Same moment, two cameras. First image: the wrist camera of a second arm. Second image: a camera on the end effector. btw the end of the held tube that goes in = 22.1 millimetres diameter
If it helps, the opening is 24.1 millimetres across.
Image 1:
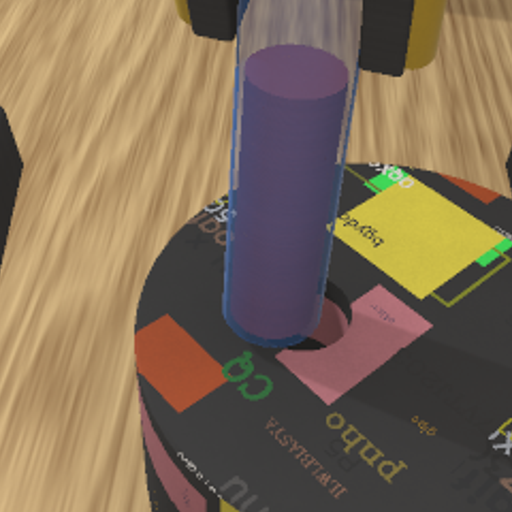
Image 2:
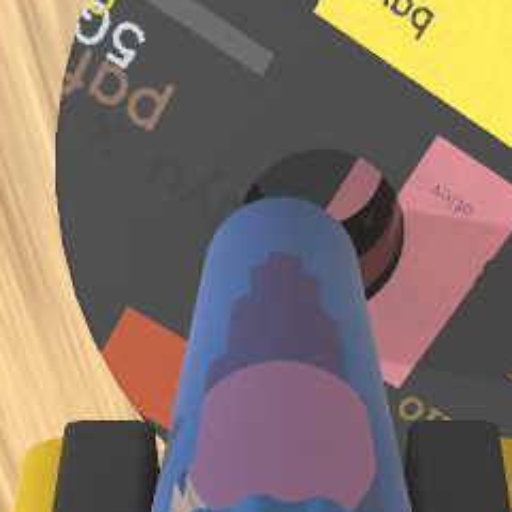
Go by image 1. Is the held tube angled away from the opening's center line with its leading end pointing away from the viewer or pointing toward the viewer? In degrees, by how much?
Toward, 1°

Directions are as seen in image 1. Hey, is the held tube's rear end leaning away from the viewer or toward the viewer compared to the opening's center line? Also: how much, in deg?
Away, 1°

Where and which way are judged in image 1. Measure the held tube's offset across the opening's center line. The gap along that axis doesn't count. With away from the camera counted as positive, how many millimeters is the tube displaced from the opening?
-4 mm

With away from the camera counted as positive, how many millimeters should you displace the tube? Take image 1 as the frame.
4 mm

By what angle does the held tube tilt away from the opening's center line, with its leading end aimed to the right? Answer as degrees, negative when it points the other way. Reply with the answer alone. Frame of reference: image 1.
-1
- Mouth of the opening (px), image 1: (300, 310)
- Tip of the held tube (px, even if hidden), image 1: (271, 312)
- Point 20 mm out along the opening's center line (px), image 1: (306, 247)
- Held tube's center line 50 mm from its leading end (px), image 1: (290, 131)
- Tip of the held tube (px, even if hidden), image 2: (281, 273)
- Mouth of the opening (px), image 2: (320, 235)
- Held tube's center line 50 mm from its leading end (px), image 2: (281, 401)
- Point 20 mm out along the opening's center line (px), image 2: (321, 276)
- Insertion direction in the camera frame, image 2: [0.02, -0.50, 0.87]
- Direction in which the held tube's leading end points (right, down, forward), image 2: [0.00, -0.48, 0.88]
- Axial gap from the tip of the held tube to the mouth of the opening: 2 mm
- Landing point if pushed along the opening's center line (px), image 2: (281, 268)
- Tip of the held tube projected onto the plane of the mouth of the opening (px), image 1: (271, 319)

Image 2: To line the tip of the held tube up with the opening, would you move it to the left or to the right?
Right

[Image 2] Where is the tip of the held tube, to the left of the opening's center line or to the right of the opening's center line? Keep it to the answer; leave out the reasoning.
Left

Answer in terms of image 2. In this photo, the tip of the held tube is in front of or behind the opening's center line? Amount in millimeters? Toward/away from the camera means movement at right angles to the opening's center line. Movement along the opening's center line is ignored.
Behind, 5 mm

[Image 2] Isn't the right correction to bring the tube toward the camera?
Yes

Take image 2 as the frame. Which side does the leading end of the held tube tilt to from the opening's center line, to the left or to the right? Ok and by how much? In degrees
Left, 1°
